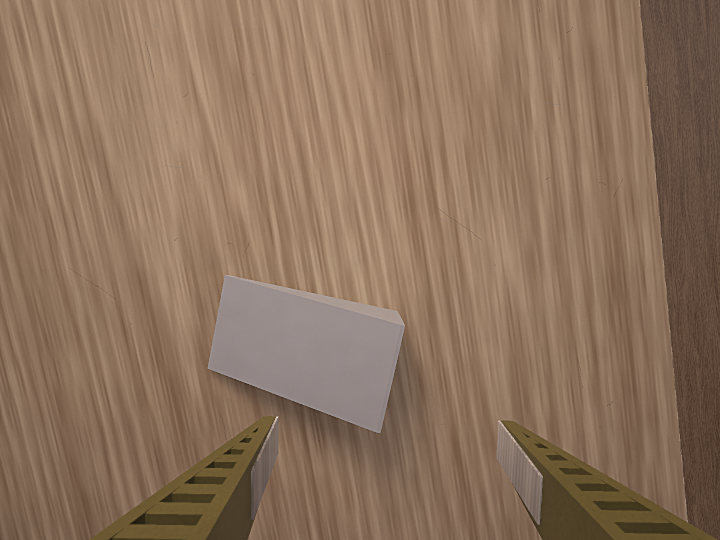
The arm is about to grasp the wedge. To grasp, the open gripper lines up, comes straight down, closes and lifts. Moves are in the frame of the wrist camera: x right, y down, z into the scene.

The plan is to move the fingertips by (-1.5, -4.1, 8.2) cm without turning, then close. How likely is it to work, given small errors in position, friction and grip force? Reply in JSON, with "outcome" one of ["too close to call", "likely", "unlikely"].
{"outcome": "unlikely"}

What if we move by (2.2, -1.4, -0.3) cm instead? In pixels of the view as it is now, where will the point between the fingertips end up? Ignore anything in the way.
(462, 394)

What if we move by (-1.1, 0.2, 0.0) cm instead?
(351, 443)

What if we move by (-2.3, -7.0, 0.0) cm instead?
(312, 213)

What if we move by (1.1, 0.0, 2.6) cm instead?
(411, 407)
